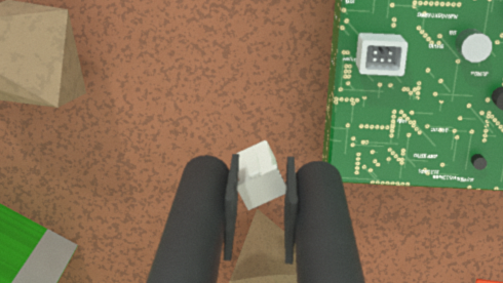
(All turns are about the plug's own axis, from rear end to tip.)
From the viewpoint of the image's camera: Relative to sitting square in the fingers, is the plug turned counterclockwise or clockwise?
counterclockwise

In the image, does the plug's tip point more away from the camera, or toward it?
away

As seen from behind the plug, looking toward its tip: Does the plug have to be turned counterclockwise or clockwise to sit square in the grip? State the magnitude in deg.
clockwise, 27°

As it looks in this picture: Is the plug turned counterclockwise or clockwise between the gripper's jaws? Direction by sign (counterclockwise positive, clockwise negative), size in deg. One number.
27

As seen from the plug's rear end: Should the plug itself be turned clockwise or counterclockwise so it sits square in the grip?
clockwise
